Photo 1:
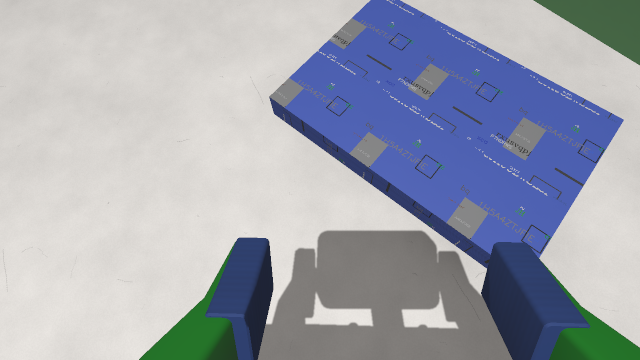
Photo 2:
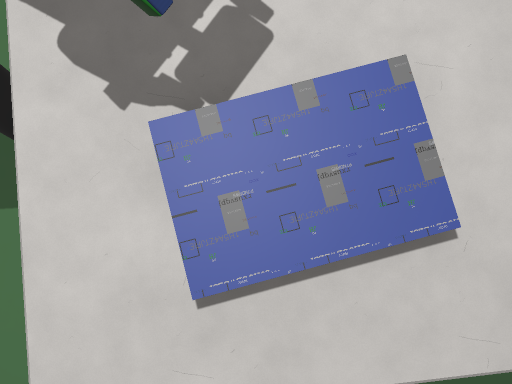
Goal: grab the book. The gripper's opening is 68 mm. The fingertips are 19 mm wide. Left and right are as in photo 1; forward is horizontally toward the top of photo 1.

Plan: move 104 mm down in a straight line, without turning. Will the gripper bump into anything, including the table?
Yes.
